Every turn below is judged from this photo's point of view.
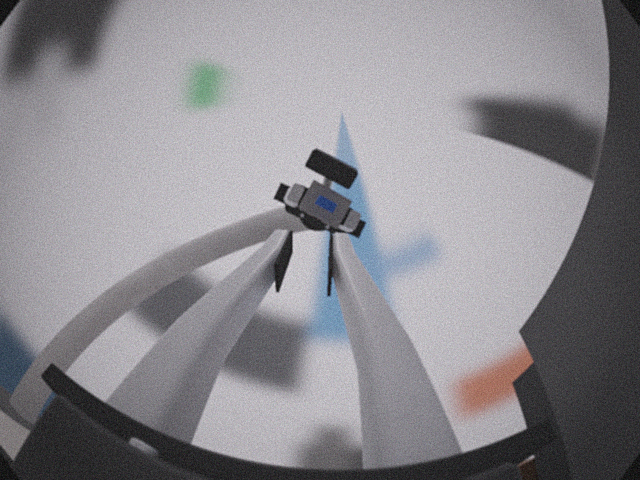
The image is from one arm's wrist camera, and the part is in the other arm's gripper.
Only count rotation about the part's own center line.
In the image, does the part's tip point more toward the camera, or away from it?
toward
